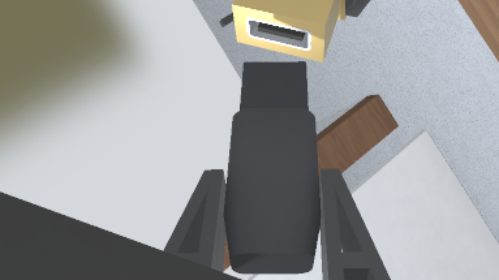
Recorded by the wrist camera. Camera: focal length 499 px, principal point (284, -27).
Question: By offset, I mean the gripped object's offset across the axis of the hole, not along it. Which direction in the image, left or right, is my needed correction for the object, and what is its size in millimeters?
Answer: Left, 2.0 mm

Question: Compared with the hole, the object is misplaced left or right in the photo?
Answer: Right

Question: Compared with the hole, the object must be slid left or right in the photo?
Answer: Left

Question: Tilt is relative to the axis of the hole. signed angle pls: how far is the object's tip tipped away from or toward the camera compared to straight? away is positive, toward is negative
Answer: +9°

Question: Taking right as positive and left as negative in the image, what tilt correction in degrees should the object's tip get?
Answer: 16°

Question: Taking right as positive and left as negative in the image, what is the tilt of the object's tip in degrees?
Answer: -16°
